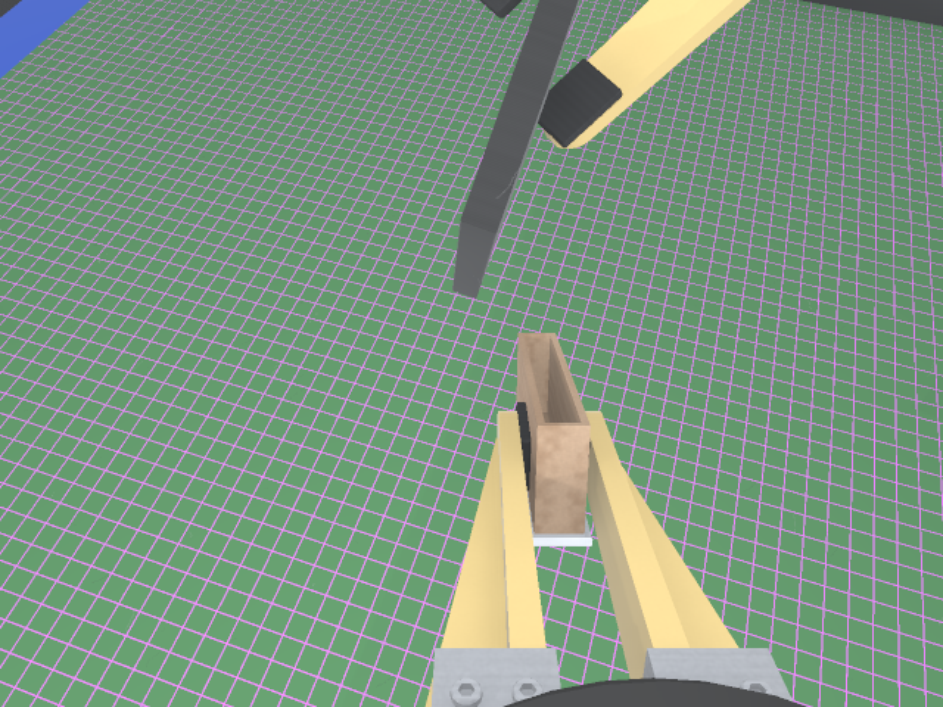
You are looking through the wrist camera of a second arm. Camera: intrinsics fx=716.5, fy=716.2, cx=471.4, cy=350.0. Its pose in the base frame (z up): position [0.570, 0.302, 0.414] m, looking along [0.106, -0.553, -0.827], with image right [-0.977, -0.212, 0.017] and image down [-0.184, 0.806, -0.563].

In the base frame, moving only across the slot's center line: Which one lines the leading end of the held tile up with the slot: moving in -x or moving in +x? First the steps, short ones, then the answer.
Move right ≈ 17.5 mm, along [-0.98, -0.17, 0.05]
Move away from the camera ≈ 20.5 mm, along [0.10, -0.79, -0.61]
x: 17.5 × -0.98 + 20.5 × 0.1 = -15.1 mm
Answer: -x

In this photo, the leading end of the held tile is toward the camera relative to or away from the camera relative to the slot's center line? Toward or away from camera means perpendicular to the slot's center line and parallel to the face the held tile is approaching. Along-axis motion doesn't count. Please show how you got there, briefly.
Leading end at [469, 267], slot at [547, 371]
Gap along the axis ≈ 29.1 mm
Pushed straight in, it lands at [469, 402]
Its miss has a component of 32.6 px toward the camera
Scale that way ≈ 1.59 px/mm
Offset = 32.6 / 1.59 = 20.5 mm
Answer: toward

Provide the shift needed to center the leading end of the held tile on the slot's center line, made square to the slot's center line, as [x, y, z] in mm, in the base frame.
[-15.1, -19.1, -11.5]

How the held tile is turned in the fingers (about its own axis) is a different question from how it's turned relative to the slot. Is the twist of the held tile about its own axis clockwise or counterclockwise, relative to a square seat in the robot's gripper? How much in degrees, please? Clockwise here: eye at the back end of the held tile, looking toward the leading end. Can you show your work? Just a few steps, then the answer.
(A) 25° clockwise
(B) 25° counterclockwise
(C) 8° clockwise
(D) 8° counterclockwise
Across its leading end, its midline runs from [455, 262] to [484, 273]
Square in the fingers, that would run from [456, 264] to [483, 271]
So it's rolled about 25° counterclockwise
Answer: B

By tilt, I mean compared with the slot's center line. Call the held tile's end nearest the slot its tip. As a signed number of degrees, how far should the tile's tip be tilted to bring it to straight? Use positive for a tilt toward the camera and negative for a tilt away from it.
-26°

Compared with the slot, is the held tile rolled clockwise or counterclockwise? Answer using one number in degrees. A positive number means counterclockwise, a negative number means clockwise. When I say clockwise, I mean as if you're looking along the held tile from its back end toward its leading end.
-1

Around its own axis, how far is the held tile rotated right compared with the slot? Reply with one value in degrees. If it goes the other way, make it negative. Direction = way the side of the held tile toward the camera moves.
-1

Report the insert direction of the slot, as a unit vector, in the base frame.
[-0.14, 0.59, -0.79]

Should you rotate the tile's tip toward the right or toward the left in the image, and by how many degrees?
Toward the right, 18°

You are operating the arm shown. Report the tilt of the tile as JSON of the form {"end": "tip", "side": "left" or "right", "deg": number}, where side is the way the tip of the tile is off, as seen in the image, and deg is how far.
{"end": "tip", "side": "left", "deg": 18}

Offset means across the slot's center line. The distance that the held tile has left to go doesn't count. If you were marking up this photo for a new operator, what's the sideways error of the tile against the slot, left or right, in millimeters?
Left, 17.5 mm
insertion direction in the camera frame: [0.00, 0.95, 0.31]
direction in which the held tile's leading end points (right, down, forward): [-0.33, 0.94, -0.12]
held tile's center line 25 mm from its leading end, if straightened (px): [469, 138]
